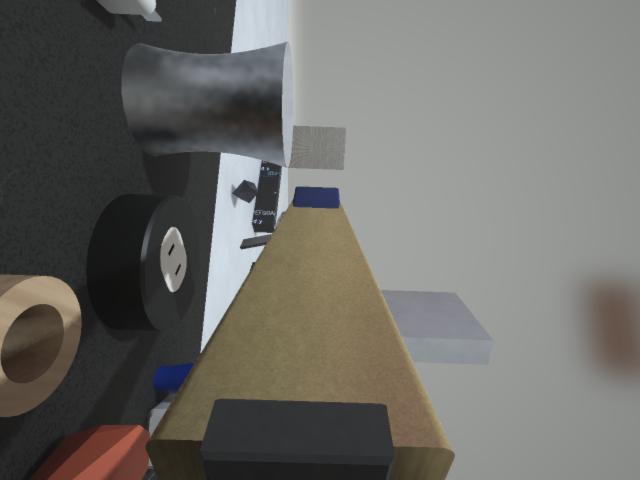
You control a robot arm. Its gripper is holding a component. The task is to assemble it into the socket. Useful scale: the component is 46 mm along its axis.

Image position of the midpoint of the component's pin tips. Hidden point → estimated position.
[246, 256]

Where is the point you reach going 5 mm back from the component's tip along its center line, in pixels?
[256, 254]

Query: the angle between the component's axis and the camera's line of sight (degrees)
68 degrees

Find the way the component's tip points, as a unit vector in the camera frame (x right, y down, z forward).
[-0.97, 0.18, 0.15]

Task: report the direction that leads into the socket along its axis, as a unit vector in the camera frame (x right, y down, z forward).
[-1.00, -0.04, -0.01]

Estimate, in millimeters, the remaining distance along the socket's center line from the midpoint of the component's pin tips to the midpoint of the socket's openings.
33.6 mm

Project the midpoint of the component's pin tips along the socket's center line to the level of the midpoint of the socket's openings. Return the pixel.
[171, 253]

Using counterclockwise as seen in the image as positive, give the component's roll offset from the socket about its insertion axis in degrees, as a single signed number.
-10

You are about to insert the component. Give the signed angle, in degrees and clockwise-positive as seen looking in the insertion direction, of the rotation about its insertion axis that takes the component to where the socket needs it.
-10°

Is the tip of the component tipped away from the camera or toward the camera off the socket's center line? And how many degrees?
Away, 10 degrees

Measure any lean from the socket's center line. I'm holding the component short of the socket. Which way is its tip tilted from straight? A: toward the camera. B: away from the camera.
B

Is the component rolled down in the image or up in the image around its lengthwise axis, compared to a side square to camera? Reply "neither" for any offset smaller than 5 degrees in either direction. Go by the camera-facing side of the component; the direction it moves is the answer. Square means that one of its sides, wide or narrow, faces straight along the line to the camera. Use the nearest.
Down

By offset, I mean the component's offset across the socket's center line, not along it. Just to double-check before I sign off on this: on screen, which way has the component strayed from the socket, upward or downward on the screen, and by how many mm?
Upward, 2.8 mm

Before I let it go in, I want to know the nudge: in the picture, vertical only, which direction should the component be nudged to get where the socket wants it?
Down

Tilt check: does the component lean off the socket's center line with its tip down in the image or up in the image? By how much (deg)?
Down, 12 degrees

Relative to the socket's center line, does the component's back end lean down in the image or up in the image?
Up

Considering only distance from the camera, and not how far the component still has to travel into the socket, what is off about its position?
It is too close to the camera

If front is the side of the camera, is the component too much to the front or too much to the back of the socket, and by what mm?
Too much to the front, 4.4 mm.

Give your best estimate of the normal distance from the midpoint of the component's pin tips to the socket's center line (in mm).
5.2 mm
